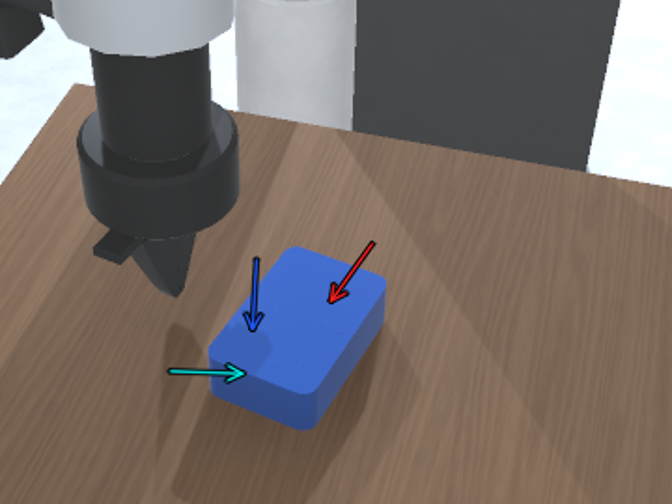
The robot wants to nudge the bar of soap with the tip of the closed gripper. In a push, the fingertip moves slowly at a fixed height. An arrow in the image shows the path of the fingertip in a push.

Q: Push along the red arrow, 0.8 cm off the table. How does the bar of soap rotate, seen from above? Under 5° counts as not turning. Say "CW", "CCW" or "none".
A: none
